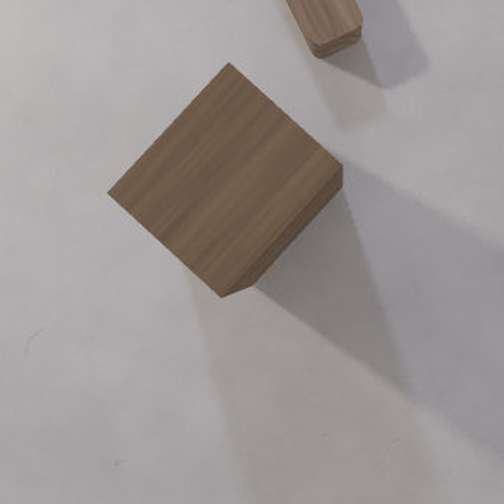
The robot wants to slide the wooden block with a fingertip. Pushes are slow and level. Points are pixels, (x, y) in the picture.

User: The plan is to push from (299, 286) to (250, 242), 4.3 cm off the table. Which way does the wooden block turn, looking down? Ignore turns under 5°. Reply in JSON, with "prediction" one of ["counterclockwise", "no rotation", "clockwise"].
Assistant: {"prediction": "clockwise"}
